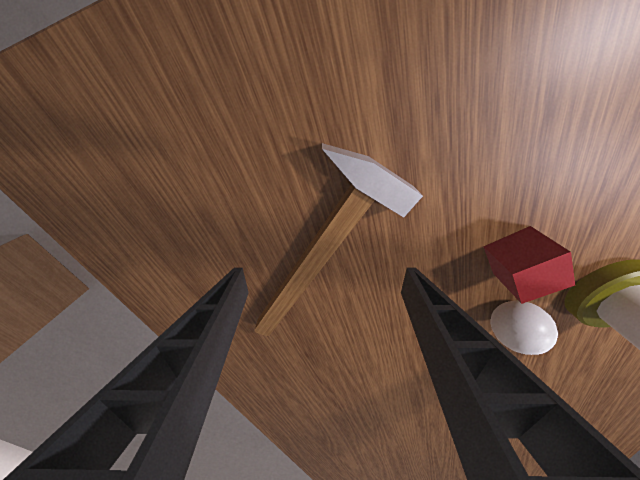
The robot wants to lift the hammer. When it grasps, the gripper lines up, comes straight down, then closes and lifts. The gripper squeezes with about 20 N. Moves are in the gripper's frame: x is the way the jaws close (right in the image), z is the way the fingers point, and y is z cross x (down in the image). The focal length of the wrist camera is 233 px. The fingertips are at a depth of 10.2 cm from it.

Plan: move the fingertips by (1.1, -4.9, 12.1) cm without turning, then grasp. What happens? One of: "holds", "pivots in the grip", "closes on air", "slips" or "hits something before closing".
closes on air
